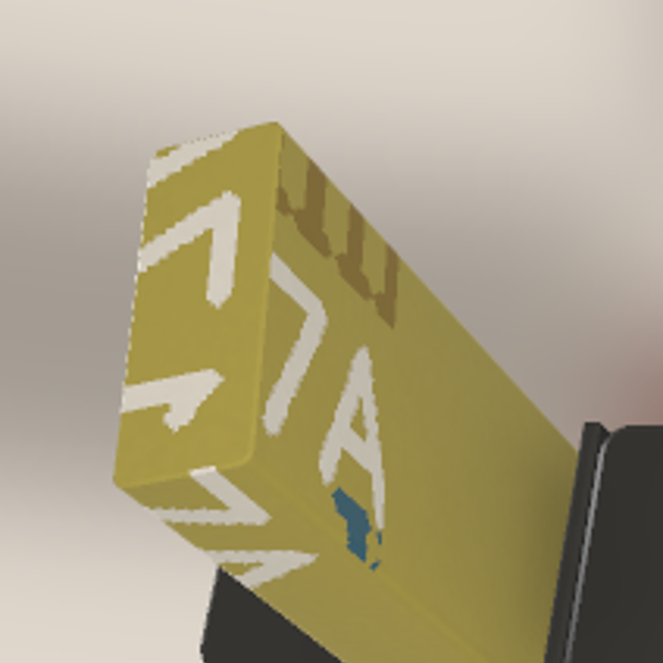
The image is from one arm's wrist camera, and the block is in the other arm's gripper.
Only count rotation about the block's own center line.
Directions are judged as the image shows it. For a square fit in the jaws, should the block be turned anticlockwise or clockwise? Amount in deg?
clockwise, 11°
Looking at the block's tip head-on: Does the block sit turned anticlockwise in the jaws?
yes
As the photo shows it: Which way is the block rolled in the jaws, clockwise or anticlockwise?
anticlockwise
